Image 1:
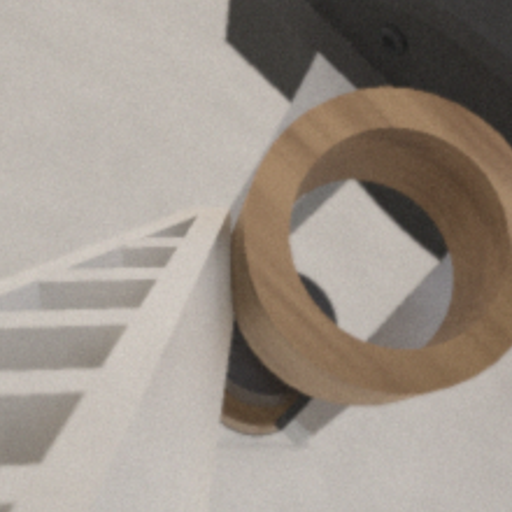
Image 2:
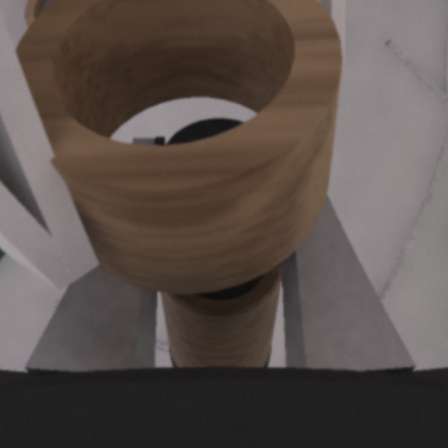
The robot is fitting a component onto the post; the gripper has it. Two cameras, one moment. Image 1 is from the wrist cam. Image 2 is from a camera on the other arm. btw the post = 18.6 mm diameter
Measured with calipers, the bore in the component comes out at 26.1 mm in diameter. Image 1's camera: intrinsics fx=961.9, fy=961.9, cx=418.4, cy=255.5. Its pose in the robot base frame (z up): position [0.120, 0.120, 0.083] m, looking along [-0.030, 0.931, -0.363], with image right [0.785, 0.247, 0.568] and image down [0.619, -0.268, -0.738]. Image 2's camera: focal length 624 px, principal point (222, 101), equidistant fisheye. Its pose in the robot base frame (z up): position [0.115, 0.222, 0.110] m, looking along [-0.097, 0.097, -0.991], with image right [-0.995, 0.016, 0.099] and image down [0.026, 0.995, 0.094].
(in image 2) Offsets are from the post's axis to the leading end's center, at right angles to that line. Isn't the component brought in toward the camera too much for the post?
Yes
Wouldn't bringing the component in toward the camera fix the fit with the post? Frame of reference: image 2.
No
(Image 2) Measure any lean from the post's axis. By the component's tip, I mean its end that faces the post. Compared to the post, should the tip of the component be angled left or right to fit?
Left.
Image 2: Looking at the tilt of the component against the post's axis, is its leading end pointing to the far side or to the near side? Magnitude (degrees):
Far side, 4°
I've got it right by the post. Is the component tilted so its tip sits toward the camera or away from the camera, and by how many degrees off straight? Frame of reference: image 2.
Tip away from the camera, 4°
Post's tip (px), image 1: (273, 330)
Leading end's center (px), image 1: (361, 272)
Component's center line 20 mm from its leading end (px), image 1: (399, 238)
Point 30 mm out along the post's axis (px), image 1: (284, 294)
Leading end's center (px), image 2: (191, 170)
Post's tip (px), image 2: (219, 159)
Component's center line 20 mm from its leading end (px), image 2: (172, 59)
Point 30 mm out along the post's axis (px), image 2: (219, 0)
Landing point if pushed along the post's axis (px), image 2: (194, 222)
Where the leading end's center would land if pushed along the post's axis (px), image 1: (350, 287)
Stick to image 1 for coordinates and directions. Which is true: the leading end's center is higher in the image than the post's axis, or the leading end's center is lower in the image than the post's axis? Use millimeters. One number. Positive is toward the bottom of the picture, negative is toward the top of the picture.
-6.6
